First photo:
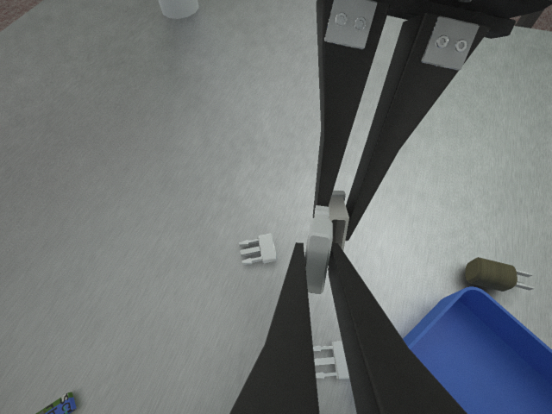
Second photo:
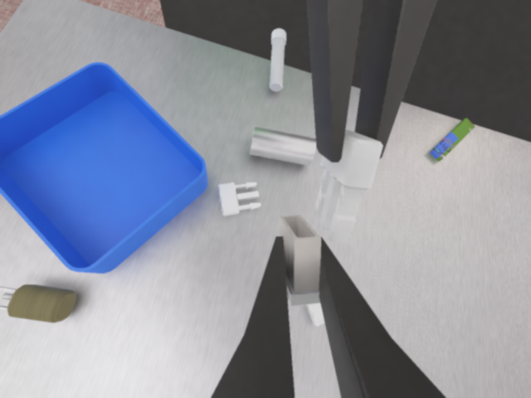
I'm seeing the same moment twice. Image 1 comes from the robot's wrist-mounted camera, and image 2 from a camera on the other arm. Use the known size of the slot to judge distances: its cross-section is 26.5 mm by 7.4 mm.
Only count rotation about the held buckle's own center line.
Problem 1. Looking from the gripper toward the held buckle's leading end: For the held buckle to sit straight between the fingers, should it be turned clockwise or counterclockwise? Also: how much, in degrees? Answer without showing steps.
counterclockwise, 5 degrees

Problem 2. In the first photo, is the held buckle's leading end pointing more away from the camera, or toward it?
away

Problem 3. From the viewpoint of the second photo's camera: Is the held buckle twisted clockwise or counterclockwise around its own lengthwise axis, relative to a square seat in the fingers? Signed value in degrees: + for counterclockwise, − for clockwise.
-5

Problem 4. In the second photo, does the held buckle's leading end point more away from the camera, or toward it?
away
